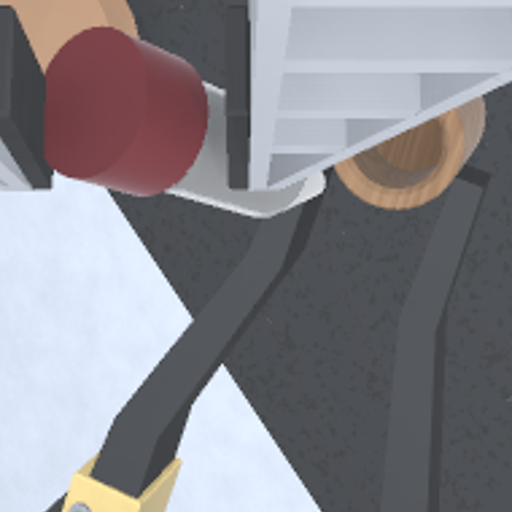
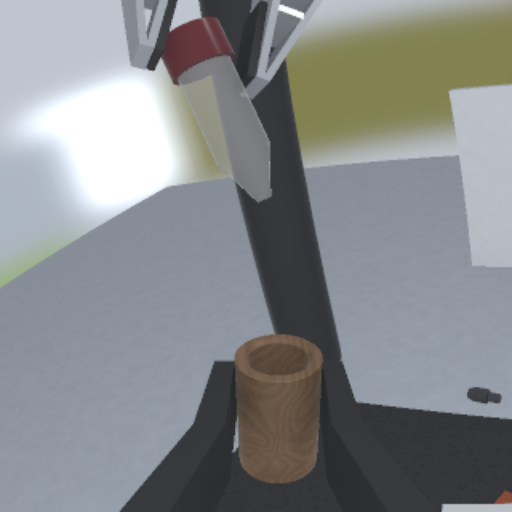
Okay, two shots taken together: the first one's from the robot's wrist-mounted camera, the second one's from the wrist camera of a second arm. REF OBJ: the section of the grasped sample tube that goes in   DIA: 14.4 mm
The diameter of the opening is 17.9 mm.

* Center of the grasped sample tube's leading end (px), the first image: [315, 183]
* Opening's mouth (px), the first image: [395, 143]
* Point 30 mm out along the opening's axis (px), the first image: [362, 170]
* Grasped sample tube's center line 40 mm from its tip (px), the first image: [135, 119]
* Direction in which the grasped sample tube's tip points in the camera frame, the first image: [0.58, 0.10, 0.81]
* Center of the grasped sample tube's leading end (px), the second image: [264, 199]
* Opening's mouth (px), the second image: [278, 355]
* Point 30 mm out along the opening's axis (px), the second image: [278, 259]
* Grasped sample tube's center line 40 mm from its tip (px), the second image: [199, 59]
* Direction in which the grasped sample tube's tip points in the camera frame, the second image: [0.41, 0.89, 0.20]
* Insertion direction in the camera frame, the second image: [0.00, 0.89, 0.45]
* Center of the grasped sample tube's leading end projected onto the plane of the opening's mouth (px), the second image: [265, 356]
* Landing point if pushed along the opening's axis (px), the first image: [376, 138]
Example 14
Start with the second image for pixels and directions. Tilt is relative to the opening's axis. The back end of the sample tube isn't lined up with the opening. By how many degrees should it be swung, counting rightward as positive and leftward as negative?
+24°
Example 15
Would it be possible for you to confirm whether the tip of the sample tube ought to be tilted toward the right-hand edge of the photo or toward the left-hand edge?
It ought to be tilted toward the left-hand edge.
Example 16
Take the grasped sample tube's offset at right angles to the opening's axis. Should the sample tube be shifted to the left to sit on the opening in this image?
No
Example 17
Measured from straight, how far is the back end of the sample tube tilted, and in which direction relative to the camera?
14°, away from the camera
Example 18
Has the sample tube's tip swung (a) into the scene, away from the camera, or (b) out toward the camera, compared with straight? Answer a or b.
b
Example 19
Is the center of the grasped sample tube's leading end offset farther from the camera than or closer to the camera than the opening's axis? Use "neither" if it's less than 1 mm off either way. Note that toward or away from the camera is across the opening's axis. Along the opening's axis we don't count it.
neither
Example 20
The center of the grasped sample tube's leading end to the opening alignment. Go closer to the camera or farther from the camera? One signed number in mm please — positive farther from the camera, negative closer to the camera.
0
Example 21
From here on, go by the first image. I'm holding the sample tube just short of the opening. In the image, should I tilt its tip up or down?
Up
